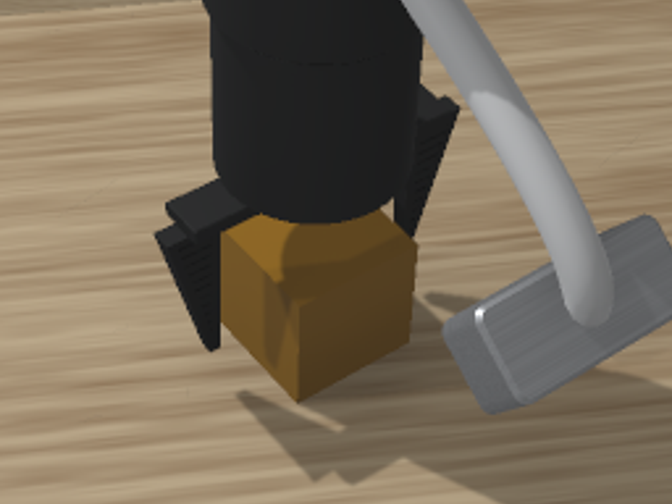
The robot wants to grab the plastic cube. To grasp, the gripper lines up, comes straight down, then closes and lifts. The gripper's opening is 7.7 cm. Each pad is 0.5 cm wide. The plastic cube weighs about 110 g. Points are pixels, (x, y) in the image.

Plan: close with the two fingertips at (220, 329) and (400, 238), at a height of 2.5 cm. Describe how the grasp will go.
It's held firmly, and lifts cleanly.
